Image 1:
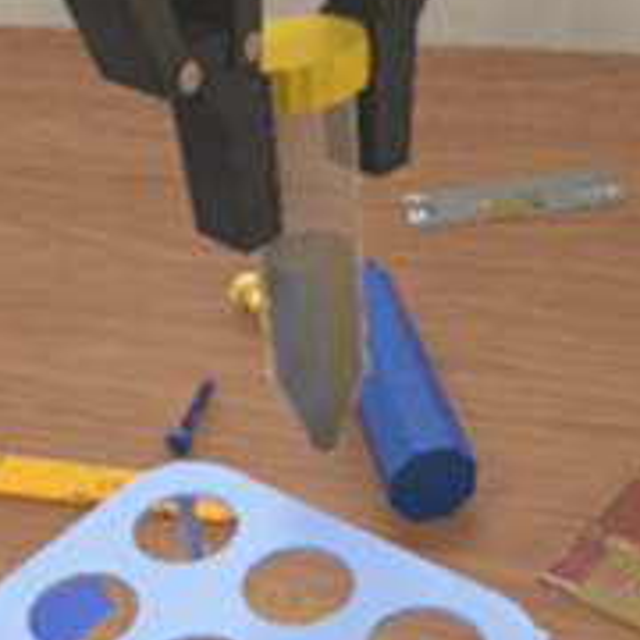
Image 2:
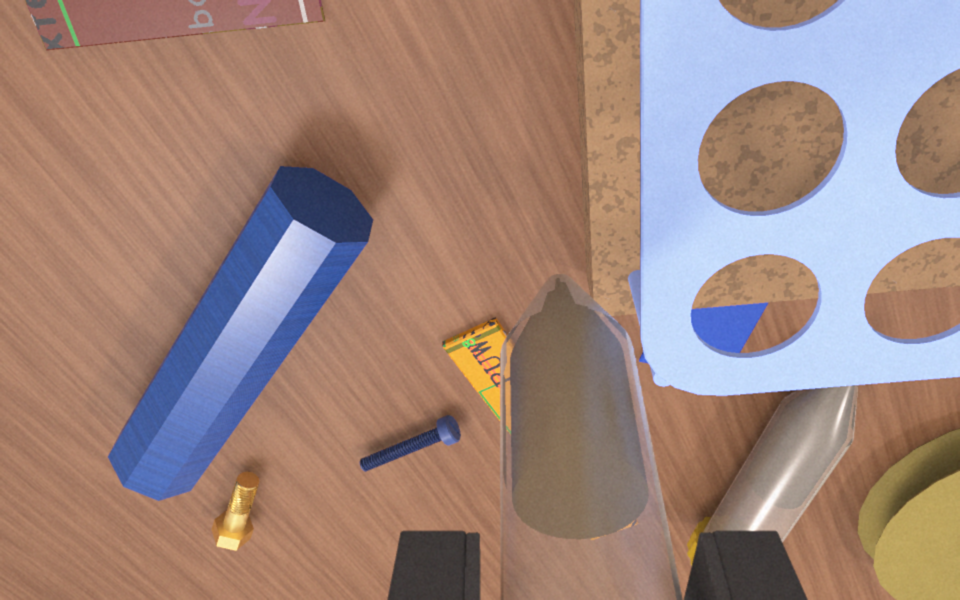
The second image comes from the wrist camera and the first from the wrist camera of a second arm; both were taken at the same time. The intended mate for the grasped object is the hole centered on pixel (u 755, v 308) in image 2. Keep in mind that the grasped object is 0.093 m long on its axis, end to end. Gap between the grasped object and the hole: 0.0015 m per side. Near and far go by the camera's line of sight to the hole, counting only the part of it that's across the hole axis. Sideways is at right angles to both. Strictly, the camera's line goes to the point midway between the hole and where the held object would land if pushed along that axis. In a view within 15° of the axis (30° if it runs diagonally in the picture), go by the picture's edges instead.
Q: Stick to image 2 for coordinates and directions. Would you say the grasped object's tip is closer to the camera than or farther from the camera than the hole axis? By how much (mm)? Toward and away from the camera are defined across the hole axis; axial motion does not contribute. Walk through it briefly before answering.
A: Image 2: leading end at [559, 285], hole at [755, 308]
Image 1: leading end at [324, 448], hole at [185, 527]
Let g be the gap along the axis, d the offset away from image 2's camera, and s the offset to the right in image 2
s ≈ -35.7 mm
In image 2 it looks -18.7 mm out along the axis: 0.64 g + 0.76 d + 0.12 s = -18.7
In image 1 it looks 38.1 mm across the axis (right is positive): -0.82 d - 0.57 s = 38.1
Solving: g = 3.2 mm, d = -21.6 mm
So: Closer, 21.6 mm

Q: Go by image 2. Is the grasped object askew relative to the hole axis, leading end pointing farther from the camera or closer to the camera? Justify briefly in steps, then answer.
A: Leading end at [559, 285]
50 mm back along its center line: [579, 491]
If it were straight, that would be at [584, 479]
The difference has a component of 10.4 px farther from the camera
At about 4.76 px/mm, that's 10.4 / 4.76 = 2.2 mm
Its rear end leans asin(2.2 / 50) = 3° that way, so its leading end points closer to the camera
So: Closer

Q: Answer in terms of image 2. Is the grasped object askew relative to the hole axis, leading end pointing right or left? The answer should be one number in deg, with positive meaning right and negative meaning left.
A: +2
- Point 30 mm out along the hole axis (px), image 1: [166, 424]
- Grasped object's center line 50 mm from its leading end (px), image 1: [308, 257]
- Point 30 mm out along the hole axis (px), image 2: [802, 409]
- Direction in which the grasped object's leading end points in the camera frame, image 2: [0.01, -0.62, 0.78]
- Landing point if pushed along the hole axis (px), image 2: [558, 276]
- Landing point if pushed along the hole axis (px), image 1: [325, 458]

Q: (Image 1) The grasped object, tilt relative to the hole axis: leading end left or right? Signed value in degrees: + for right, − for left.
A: +1
